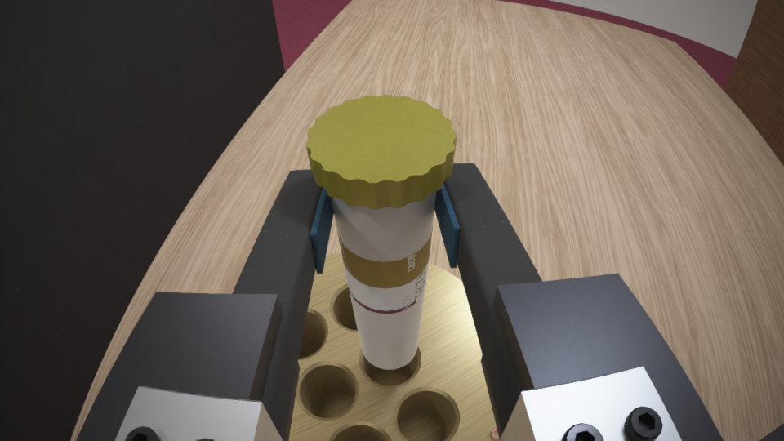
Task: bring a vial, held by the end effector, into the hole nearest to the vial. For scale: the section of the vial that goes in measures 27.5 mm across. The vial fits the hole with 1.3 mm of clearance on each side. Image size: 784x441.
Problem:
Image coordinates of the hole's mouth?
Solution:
(390, 358)
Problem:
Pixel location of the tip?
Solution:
(389, 344)
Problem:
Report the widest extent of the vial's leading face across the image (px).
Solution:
50 px
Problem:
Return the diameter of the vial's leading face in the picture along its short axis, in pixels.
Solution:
46 px
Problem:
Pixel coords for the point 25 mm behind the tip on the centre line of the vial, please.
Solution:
(388, 322)
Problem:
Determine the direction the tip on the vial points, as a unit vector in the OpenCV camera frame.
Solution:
[0.03, 0.66, 0.75]
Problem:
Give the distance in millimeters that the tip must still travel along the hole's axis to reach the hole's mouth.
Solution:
21.5 mm
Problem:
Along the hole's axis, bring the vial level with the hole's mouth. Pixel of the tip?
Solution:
(390, 358)
